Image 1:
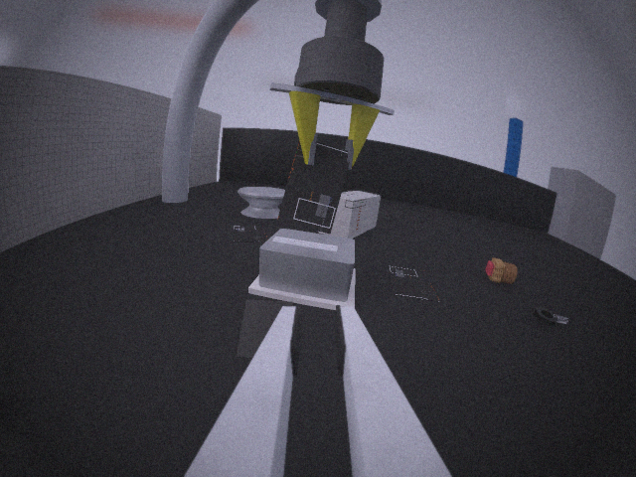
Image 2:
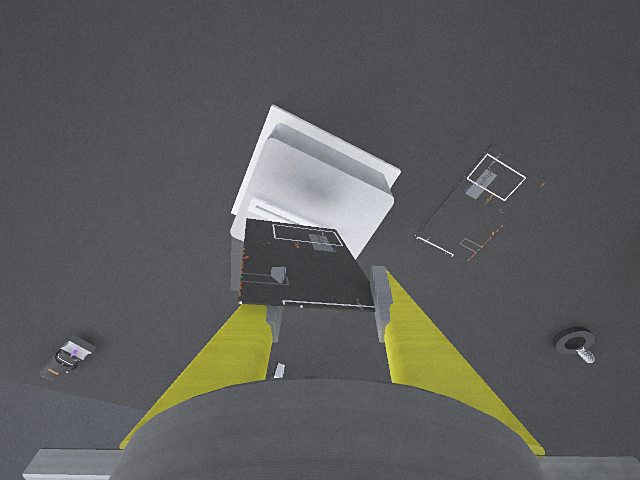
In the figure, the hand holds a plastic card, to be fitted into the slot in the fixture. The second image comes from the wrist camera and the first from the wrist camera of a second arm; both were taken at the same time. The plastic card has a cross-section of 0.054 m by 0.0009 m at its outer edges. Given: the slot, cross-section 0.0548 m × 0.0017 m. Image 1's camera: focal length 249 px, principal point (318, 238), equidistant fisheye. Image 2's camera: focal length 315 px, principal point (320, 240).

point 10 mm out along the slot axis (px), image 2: (294, 232)
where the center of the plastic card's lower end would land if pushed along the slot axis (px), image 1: (302, 239)
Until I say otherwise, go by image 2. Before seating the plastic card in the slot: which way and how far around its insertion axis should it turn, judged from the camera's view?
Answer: clockwise 14°
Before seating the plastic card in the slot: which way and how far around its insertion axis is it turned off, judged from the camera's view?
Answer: counterclockwise 14°
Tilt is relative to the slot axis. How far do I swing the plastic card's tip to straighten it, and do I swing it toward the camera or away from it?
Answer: 12°, toward the camera
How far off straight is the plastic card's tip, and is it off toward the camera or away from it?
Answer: 12°, away from the camera
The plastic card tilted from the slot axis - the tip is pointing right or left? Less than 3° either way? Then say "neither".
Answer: left
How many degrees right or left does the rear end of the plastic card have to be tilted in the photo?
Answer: 10° left.
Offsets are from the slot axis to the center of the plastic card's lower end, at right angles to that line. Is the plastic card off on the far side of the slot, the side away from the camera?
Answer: No
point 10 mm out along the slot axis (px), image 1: (306, 232)
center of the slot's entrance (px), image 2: (296, 224)
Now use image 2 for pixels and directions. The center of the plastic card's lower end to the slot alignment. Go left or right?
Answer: right
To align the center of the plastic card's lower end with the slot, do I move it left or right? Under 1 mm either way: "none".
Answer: right
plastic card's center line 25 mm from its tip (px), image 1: (310, 202)
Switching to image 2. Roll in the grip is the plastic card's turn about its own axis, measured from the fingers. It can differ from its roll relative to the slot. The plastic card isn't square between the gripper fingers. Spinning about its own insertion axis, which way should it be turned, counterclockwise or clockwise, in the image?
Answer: counterclockwise
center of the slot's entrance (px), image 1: (305, 242)
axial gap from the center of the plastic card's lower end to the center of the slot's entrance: 13.0 mm
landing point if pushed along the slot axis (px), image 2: (294, 214)
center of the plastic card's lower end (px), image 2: (292, 224)
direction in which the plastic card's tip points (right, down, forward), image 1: [-0.26, 0.96, 0.09]
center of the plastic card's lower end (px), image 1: (304, 227)
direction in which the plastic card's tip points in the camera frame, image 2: [-0.18, -0.38, 0.91]
